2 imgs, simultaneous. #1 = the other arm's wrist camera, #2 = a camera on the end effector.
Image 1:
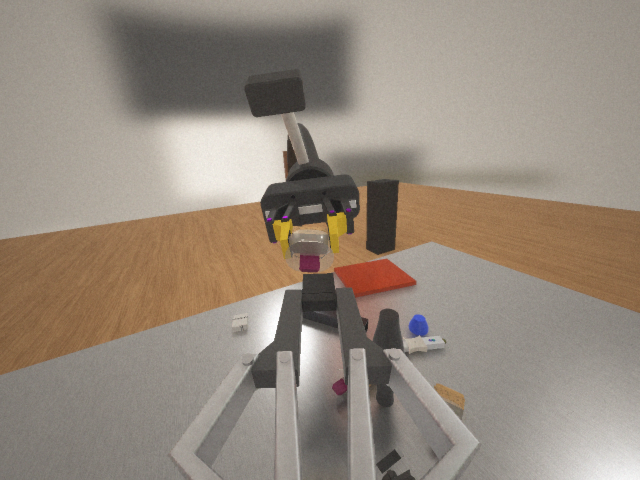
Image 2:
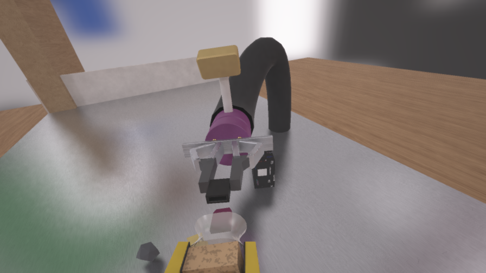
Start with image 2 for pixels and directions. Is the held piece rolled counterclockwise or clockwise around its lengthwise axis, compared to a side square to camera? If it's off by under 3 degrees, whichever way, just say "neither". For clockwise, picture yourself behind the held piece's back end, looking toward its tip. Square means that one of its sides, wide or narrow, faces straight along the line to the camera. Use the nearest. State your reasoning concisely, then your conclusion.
Across its tip, its midline runs from (216, 210) to (229, 208)
Square to the camera, that would run from (216, 208) to (230, 210)
So it's rolled about 19° counterclockwise
Answer: counterclockwise
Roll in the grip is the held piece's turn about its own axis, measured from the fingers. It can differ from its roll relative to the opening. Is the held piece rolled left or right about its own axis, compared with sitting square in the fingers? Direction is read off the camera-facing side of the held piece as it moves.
left
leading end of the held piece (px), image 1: (309, 270)
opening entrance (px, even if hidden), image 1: (318, 278)
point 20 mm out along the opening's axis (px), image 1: (317, 260)
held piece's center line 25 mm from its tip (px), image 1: (309, 251)
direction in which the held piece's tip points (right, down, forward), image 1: [0.02, 0.45, -0.89]
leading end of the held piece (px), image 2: (223, 209)
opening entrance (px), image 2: (217, 199)
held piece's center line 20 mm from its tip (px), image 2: (220, 231)
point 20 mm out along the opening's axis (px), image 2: (213, 217)
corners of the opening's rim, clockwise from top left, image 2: (208, 197), (226, 196), (226, 200), (209, 201)
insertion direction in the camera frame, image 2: [0.00, -0.39, 0.92]
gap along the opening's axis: 10.9 mm
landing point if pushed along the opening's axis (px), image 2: (224, 200)
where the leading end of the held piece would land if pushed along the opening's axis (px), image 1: (309, 281)
